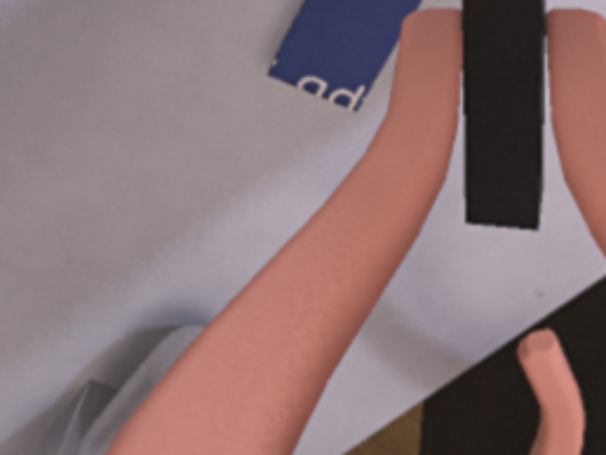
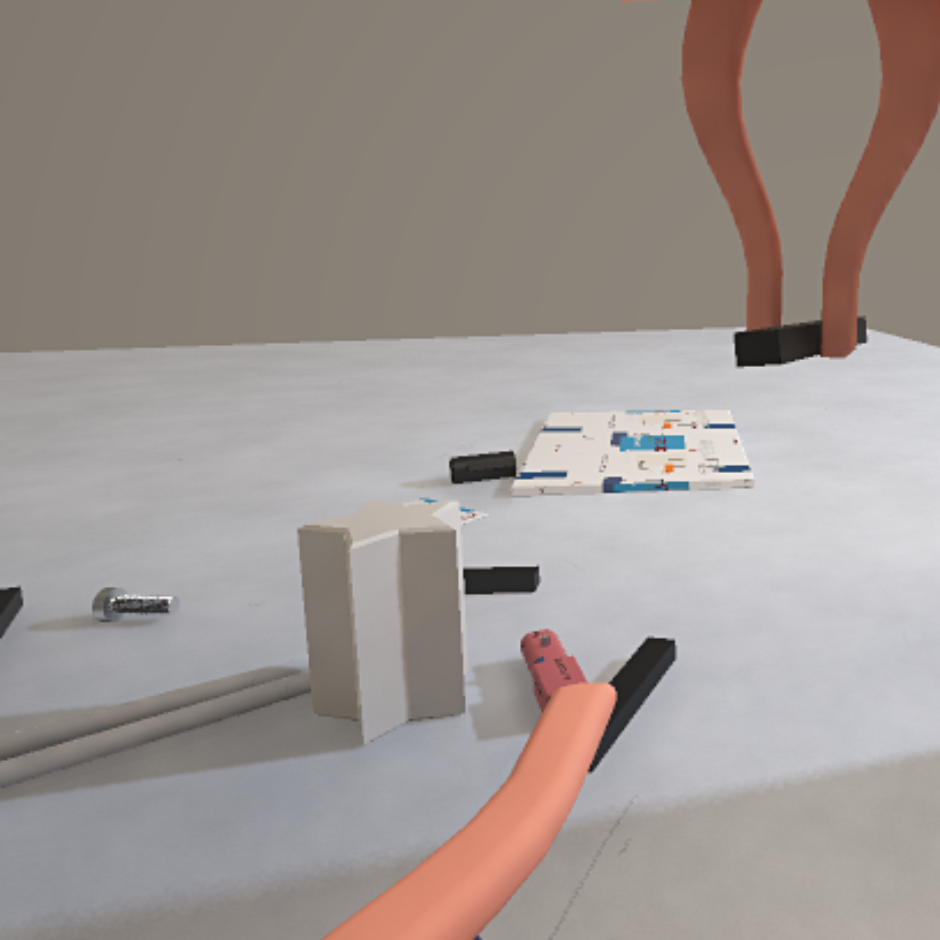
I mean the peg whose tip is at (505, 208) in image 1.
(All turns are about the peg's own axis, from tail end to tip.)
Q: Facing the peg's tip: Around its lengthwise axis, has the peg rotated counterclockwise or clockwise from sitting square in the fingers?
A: Counterclockwise
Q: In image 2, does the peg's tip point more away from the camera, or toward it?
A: Toward
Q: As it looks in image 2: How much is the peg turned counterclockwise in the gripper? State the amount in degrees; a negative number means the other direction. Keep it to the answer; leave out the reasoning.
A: 7
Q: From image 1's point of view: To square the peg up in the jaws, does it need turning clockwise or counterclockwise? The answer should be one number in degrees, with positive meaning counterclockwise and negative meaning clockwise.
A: 7
